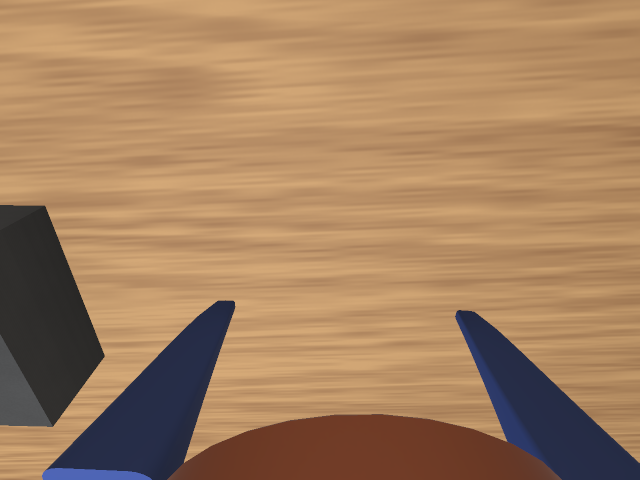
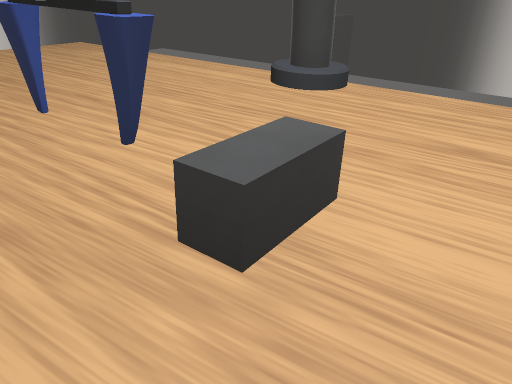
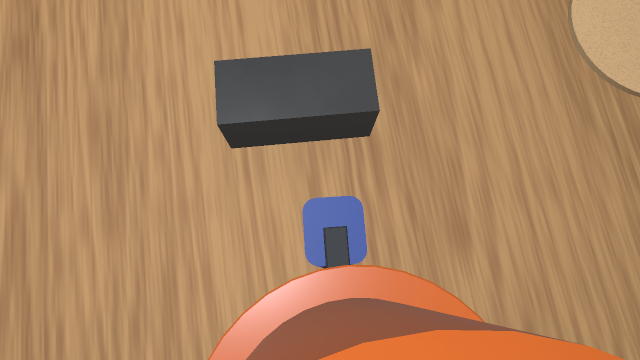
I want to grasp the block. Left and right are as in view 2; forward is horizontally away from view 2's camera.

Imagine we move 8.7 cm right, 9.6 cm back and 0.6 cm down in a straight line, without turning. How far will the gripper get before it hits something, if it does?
About 6.3 cm
